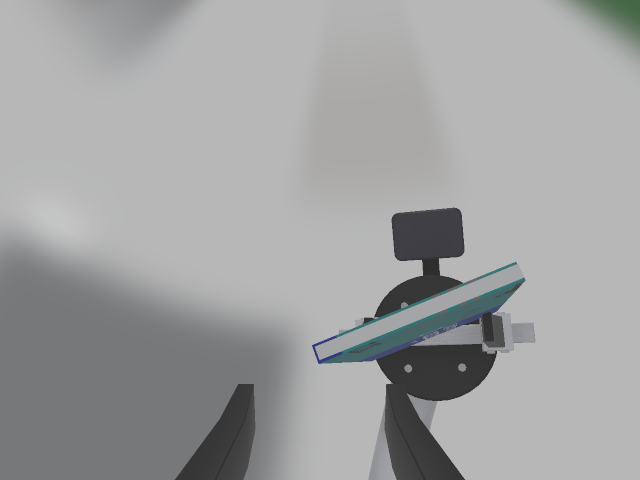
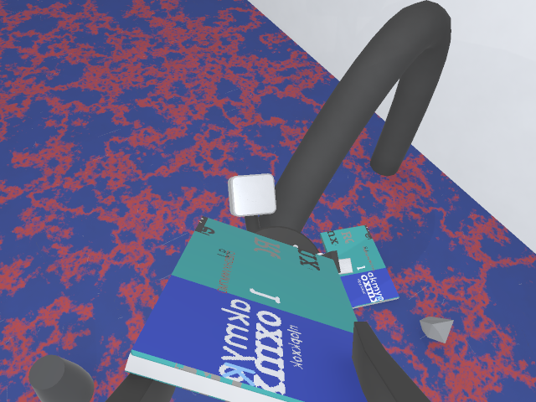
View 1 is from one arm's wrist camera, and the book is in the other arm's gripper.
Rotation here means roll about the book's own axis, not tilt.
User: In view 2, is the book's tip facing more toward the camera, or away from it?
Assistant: Away
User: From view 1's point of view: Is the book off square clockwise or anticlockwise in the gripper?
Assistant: Anticlockwise
